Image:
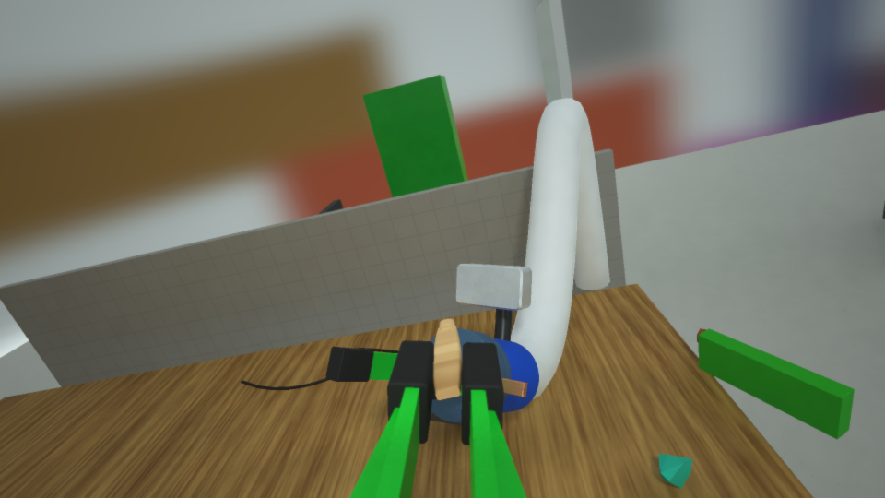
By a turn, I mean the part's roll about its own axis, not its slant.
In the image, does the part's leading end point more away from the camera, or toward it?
Away
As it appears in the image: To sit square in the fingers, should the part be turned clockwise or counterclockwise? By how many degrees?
Clockwise, 15°
